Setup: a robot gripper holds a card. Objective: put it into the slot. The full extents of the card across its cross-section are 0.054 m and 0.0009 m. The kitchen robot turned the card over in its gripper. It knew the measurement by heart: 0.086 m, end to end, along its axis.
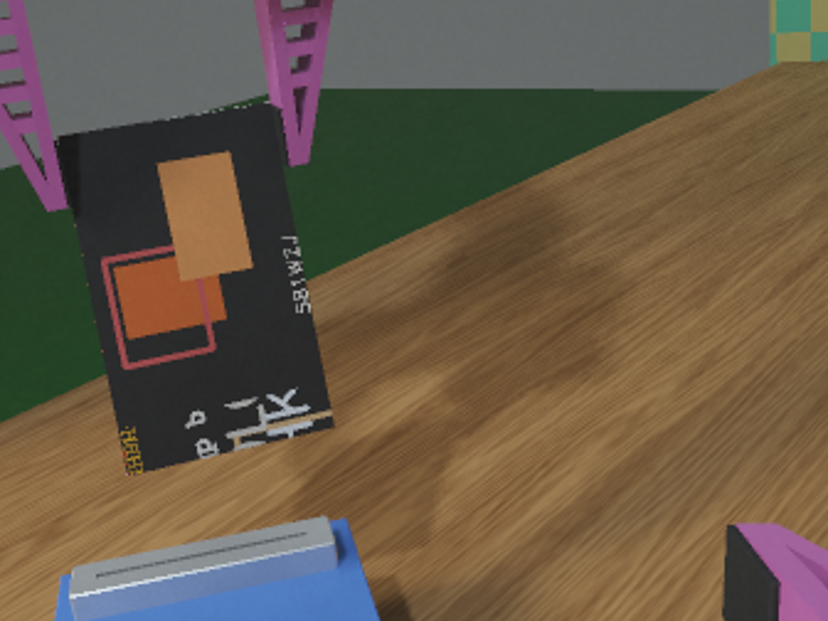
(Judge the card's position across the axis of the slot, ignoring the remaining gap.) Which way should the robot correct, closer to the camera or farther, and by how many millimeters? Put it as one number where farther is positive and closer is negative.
-2.9 mm
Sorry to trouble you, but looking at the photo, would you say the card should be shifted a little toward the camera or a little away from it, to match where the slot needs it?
toward
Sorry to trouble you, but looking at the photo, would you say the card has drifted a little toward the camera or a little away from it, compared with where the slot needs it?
away
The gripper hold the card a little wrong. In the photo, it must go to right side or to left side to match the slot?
Left side
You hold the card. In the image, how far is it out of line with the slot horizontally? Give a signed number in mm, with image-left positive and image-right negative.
-12.5 mm
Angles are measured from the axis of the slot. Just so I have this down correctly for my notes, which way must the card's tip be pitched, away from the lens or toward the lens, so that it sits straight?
Away
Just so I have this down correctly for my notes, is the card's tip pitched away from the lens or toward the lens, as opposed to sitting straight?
Toward
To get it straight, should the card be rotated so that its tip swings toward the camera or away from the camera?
Away from the camera
